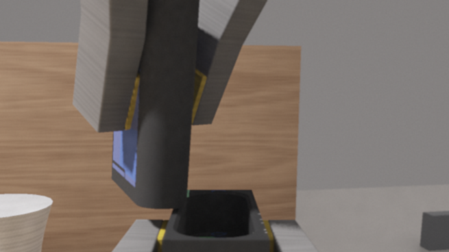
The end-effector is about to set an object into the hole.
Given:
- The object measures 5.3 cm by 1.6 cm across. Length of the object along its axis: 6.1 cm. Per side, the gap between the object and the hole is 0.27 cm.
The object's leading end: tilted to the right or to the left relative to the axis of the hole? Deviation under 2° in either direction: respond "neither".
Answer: left
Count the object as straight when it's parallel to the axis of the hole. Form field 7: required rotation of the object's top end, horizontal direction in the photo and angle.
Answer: Left, 4°
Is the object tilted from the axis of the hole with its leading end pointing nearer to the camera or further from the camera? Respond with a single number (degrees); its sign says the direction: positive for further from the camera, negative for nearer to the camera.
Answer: 0
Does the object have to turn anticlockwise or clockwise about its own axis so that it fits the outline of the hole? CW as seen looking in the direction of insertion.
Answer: clockwise
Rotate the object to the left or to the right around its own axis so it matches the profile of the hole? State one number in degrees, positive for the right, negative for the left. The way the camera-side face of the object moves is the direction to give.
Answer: -22
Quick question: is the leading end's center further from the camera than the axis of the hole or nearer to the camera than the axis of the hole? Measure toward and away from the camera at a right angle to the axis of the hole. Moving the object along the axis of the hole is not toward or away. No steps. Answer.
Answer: further
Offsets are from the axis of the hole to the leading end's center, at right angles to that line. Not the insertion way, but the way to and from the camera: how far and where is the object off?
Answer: 19.8 mm too far from the camera
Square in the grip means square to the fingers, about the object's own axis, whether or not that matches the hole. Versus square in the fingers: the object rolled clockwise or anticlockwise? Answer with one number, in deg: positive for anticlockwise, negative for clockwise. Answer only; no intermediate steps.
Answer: -20
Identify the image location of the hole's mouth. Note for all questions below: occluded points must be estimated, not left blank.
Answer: [215, 209]
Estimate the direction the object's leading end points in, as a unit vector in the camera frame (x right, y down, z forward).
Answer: [-0.07, 0.98, 0.20]
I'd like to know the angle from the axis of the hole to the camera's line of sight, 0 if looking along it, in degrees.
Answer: 76
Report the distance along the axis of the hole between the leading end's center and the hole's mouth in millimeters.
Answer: 2.5 mm
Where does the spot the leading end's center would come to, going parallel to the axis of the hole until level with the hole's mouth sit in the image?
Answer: [145, 197]
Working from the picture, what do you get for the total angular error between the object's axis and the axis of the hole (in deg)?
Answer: 4
